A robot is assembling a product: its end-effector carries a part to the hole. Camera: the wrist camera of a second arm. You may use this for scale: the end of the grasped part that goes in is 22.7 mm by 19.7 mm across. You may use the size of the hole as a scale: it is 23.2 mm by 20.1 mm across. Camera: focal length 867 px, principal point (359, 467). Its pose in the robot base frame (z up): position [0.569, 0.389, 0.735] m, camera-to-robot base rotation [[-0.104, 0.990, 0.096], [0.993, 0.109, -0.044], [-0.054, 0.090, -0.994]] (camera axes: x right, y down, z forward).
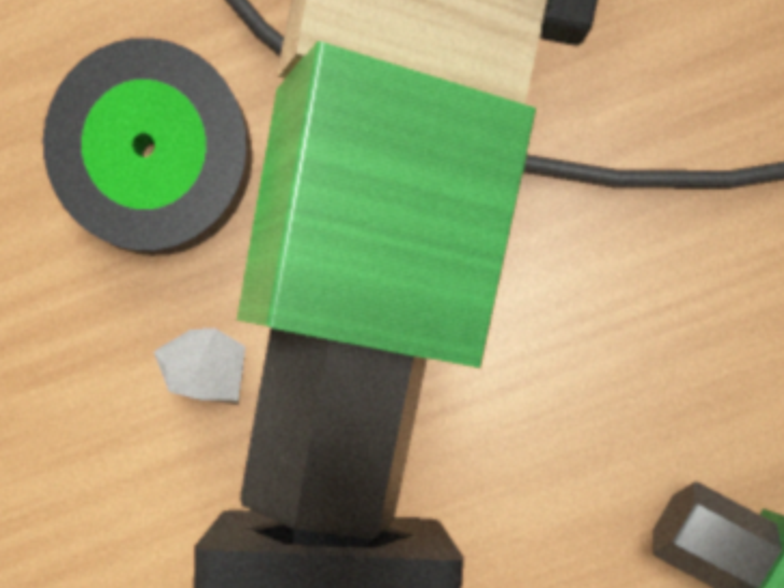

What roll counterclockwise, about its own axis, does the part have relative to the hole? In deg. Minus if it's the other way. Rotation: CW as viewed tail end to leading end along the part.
+15

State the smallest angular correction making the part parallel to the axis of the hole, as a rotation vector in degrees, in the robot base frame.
[0, -1, 8]

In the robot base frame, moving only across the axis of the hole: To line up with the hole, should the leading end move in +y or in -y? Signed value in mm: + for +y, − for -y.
+1.6

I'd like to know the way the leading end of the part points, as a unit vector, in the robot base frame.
[1.00, -0.09, -0.04]

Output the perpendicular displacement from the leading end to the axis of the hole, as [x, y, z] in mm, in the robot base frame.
[-0.2, 1.6, -3.8]

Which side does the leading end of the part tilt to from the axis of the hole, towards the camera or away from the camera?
Away

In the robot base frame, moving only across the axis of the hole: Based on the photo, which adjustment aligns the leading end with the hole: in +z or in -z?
-z

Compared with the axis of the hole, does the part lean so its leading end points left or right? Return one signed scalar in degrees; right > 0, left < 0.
-8

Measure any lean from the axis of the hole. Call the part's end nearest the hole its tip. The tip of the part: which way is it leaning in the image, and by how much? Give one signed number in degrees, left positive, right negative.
8°

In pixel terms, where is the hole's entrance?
(330, 531)

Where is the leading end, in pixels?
(317, 516)

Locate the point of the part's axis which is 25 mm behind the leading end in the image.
(351, 339)

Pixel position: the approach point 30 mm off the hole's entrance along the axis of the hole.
(340, 322)

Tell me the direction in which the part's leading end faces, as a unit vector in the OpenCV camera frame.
[-0.19, 0.97, 0.14]

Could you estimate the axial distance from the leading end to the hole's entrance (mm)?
2.8

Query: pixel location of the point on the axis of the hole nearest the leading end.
(331, 513)

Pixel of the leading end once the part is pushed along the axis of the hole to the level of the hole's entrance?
(316, 536)

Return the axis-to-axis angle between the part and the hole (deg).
8
